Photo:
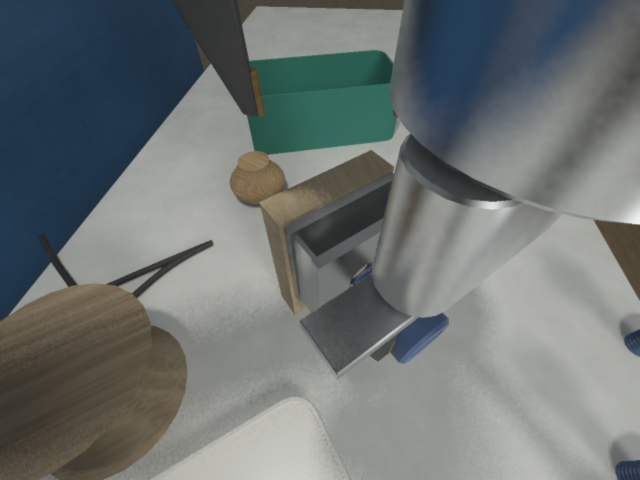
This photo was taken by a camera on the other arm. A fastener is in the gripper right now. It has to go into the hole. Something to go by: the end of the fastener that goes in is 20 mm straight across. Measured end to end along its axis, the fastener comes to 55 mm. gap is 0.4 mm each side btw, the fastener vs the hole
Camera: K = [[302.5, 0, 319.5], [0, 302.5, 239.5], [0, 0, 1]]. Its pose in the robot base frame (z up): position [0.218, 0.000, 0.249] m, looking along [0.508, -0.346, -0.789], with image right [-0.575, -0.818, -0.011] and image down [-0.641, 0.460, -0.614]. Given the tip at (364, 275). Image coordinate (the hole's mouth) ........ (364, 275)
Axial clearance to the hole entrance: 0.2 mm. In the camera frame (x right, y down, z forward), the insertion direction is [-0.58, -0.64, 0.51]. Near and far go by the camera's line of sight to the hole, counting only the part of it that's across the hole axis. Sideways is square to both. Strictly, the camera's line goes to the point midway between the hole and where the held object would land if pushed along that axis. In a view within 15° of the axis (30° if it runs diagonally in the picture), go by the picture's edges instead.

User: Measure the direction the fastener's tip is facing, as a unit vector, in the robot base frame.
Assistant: [1.00, 0.00, 0.01]
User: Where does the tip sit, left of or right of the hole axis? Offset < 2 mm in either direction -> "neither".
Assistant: neither
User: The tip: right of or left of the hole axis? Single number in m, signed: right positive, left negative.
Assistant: 0.000
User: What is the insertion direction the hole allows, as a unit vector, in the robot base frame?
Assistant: [1.00, 0.00, 0.00]
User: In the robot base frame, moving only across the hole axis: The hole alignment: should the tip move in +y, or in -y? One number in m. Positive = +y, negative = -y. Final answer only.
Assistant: 0.000
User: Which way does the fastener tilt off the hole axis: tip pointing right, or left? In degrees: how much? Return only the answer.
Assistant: 0.3 deg right
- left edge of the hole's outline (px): (352, 286)
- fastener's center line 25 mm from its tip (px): (390, 304)
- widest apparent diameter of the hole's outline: 32 px
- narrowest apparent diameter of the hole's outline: 11 px
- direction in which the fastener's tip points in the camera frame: [-0.57, -0.65, 0.50]
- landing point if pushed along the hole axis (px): (363, 275)
